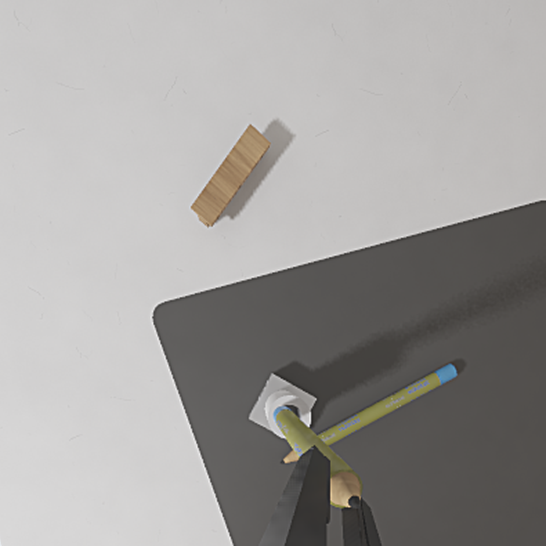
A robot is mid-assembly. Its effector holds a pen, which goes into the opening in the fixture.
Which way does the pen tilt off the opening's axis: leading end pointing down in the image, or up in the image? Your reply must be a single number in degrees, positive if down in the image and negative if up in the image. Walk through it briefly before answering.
Leading end at (282, 415)
50 mm back along its center line: (296, 432)
If it were straight, that would be at (289, 427)
The difference has a component of 4.9 px down in the image
At about 2.25 px/mm, that's 4.9 / 2.25 = 2.2 mm
Its back end leans asin(2.2 / 50) = 3° that way, so its leading end points up in the image
Answer: -3

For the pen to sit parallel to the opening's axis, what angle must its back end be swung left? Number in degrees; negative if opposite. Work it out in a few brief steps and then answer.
Leading end at (282, 415)
50 mm back along its center line: (296, 432)
If it were straight, that would be at (289, 427)
The difference has a component of 6.3 px right
At about 2.26 px/mm, that's 6.3 / 2.26 = 2.8 mm
Its back end leans asin(2.8 / 50) = 3° that way, so its leading end points left
Answer: +3

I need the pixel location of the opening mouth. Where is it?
(289, 417)

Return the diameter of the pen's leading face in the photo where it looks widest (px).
16

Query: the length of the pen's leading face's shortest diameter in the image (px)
16

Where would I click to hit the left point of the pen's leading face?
(274, 415)

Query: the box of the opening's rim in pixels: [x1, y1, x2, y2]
[277, 404, 302, 429]

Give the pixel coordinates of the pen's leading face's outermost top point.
(282, 407)

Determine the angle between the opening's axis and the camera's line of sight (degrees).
8

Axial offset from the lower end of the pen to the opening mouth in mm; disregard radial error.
Unclear from nearly end-on: roughly 0 to 8 mm. A look from the side would help.

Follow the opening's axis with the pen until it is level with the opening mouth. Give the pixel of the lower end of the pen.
(282, 415)
